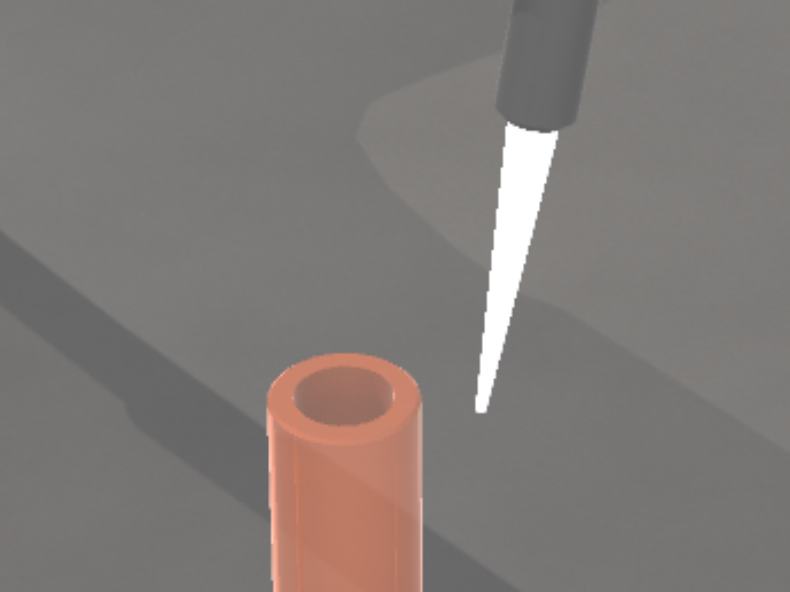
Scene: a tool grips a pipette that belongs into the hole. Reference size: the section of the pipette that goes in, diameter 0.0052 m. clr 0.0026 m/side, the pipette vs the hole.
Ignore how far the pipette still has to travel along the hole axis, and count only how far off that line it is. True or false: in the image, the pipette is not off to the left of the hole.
True
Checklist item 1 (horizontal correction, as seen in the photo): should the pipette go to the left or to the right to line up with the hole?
Left
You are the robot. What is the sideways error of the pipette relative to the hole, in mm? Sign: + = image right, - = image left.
+14 mm
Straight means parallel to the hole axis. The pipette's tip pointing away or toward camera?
toward
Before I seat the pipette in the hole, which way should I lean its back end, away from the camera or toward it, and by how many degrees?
Toward the camera, by 8.5 degrees.
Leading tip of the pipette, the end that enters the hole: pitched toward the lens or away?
Toward the lens
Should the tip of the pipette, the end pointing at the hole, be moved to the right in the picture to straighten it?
Yes
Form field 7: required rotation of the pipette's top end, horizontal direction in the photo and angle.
Left, 9.4°
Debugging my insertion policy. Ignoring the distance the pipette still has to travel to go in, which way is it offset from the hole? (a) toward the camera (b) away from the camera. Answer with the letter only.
a
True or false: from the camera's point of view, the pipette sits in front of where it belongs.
True
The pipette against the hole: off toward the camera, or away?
toward the camera
